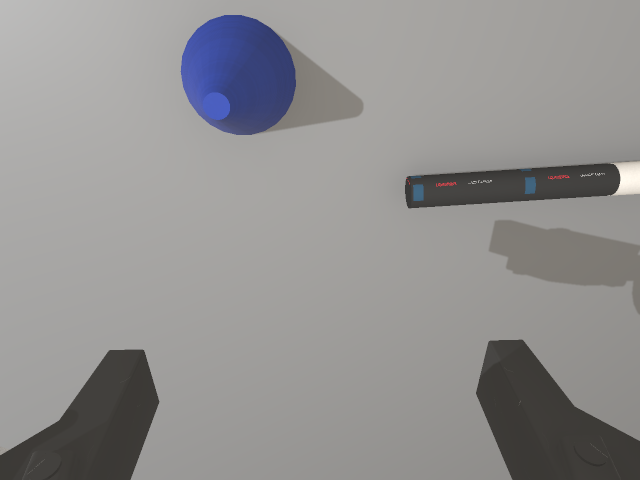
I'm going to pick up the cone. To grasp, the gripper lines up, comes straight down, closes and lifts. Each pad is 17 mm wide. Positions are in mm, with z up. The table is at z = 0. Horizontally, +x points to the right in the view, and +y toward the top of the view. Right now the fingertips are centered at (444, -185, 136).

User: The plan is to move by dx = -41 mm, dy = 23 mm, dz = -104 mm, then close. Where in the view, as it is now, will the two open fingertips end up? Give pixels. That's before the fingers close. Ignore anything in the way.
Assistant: (121, 139) and (304, 136)

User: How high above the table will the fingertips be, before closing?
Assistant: 32 mm

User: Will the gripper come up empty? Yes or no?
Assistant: Yes

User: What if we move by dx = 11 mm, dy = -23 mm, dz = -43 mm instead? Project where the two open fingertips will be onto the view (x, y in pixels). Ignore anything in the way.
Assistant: (239, 326) and (457, 320)

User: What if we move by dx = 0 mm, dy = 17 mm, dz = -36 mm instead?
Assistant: (181, 233) and (448, 227)
